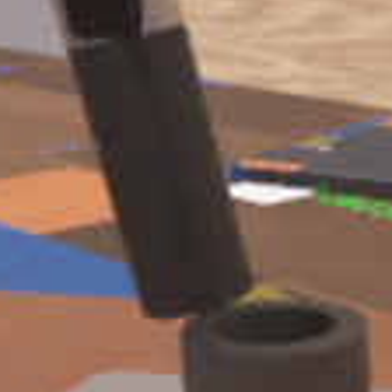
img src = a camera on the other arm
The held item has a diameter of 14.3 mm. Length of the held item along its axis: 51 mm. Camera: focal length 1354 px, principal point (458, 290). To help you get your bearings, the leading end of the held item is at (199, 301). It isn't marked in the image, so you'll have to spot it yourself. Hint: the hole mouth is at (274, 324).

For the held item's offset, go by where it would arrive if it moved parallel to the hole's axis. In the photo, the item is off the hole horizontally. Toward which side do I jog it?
The right side

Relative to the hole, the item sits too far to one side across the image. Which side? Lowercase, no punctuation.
left

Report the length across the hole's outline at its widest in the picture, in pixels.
126 px

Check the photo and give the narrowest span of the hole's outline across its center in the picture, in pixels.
38 px

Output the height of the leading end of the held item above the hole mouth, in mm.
1.7 mm

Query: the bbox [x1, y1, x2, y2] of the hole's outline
[211, 306, 337, 345]

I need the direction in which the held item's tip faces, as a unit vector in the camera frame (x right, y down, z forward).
[0.21, 0.94, 0.27]

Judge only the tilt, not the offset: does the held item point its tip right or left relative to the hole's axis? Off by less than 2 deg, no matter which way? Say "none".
Right

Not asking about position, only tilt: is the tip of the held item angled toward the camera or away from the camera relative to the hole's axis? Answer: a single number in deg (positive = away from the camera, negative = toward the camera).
-2

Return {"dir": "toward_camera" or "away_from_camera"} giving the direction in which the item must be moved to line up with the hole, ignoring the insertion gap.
{"dir": "toward_camera"}

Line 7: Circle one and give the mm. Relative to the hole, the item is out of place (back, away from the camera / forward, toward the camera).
Back, away from the camera, 6.2 mm

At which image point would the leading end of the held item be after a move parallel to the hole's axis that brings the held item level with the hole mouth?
(200, 313)
